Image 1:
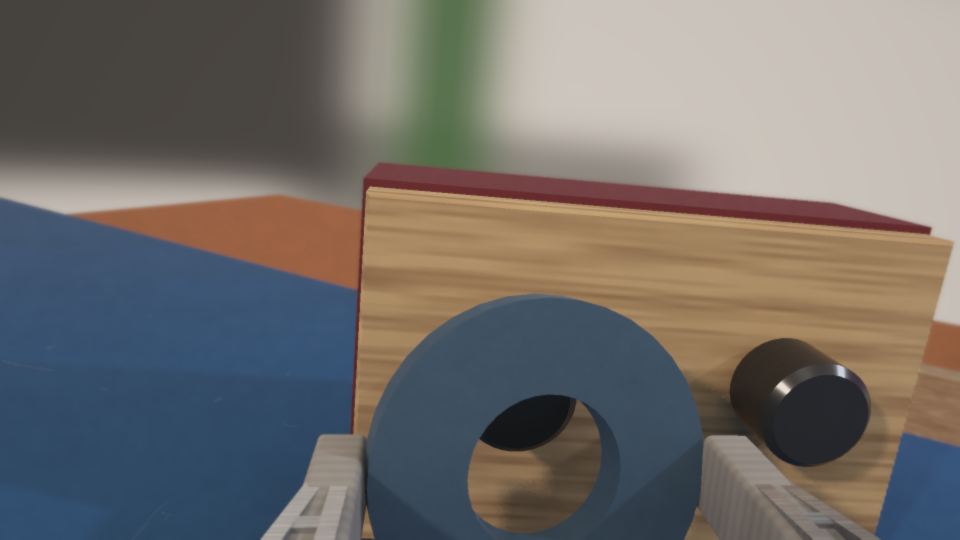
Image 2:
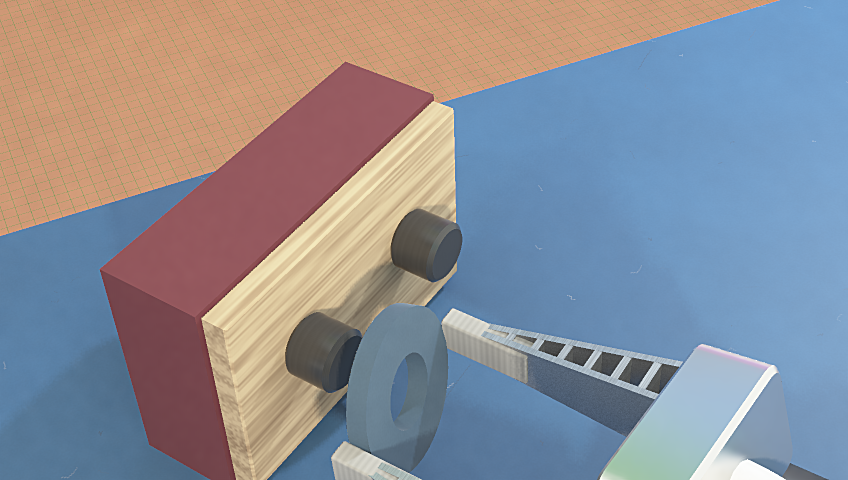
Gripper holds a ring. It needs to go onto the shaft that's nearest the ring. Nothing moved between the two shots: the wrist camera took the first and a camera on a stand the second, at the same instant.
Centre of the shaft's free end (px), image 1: [519, 402]
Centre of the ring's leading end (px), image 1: [531, 458]
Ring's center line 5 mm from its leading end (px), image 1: [541, 468]
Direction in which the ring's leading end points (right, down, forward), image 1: [-0.24, -0.05, 0.97]
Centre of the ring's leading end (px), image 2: [389, 388]
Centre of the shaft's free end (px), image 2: [346, 363]
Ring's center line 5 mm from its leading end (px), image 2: [402, 390]
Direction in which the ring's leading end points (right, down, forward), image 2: [-0.89, -0.10, 0.45]
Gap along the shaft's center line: 17.4 mm
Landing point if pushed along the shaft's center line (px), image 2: [347, 367]
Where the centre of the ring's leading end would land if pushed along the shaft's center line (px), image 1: [519, 412]
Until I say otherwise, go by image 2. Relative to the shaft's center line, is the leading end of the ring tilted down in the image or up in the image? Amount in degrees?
Down, 14°
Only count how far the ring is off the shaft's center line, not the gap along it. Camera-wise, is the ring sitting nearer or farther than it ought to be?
farther
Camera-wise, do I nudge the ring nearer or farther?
nearer
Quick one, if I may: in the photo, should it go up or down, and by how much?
Up, 1.1 mm
